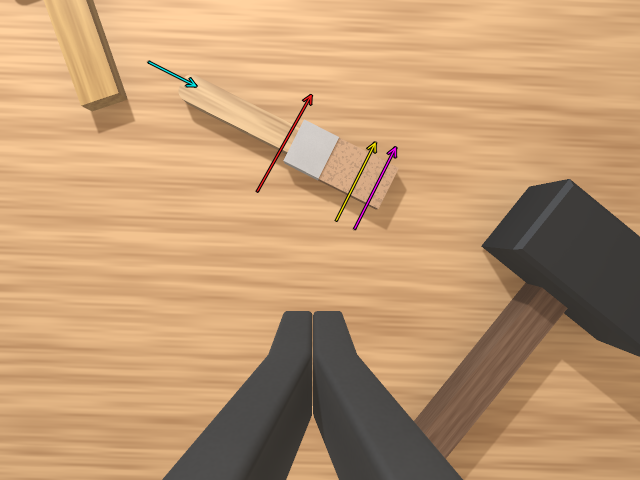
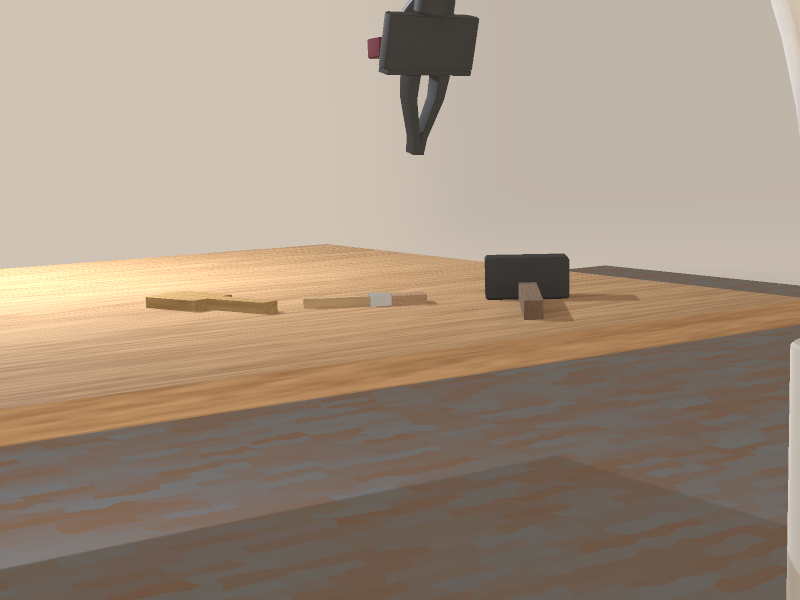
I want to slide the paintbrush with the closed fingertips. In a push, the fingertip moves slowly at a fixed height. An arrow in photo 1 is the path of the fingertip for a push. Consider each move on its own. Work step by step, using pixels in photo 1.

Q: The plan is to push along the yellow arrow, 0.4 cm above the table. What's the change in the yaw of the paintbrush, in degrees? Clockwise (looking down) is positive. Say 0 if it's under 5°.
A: Center of mass: [296, 143]
Path: [336, 220] to [375, 143]
Looking along the push, its line passes 4.8 cm right of the center of mass.
Pushing on the right turns it counterclockwise.
Answer: -30

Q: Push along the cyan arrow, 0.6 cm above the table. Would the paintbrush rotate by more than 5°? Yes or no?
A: Center of mass: [296, 143]
Path: [148, 62] to [195, 85]
Looking along the push, its line passes 0.4 cm left of the center of mass.
That leaves almost no lever to turn it.
Answer: No
